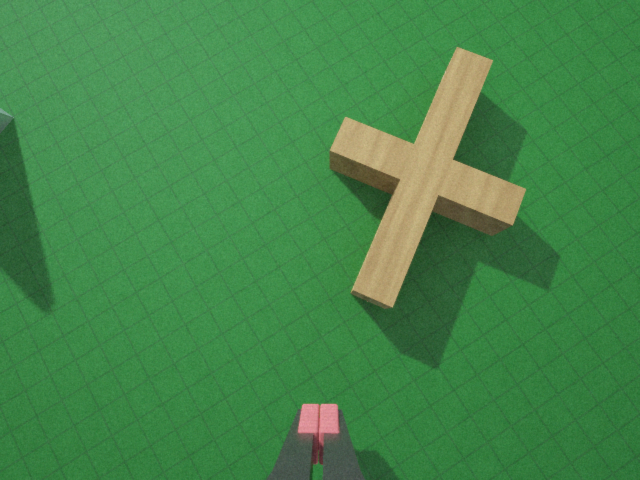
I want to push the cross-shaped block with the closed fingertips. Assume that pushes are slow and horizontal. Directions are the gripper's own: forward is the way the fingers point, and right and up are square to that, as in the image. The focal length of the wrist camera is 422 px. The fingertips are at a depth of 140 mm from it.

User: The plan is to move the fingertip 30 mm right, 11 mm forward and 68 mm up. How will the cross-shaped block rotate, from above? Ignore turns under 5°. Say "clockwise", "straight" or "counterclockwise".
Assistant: straight
